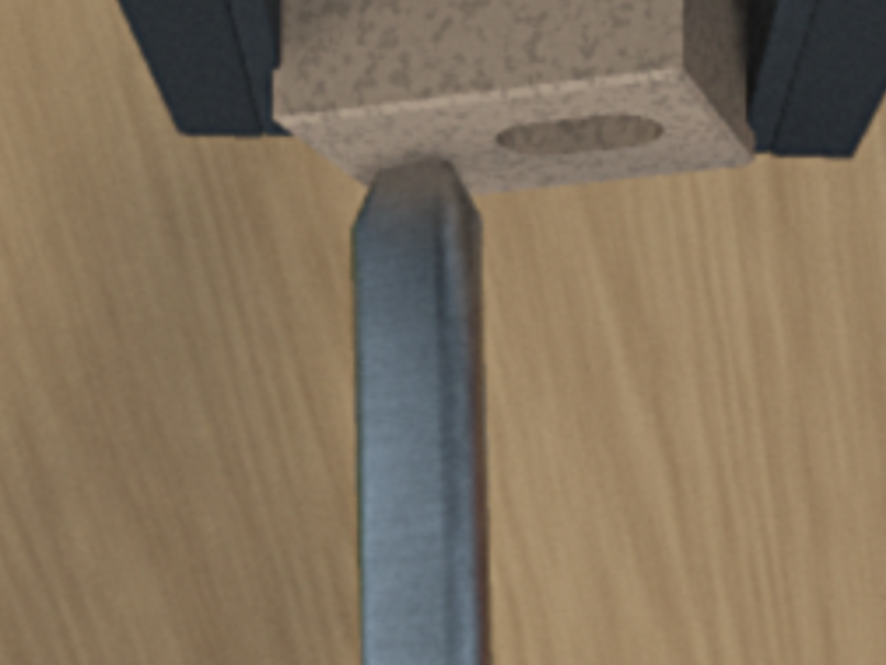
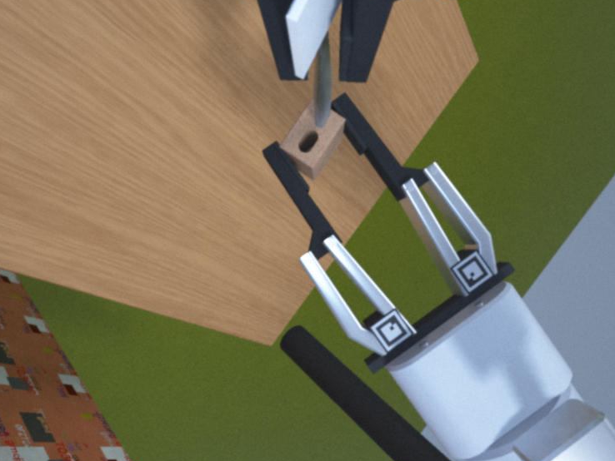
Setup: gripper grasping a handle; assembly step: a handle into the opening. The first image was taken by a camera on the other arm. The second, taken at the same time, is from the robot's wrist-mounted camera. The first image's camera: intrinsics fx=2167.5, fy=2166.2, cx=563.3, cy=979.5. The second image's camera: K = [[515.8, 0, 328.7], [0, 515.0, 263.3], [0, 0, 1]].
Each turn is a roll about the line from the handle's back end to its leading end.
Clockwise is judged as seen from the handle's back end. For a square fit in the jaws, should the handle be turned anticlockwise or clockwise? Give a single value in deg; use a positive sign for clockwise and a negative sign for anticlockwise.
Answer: -25.2
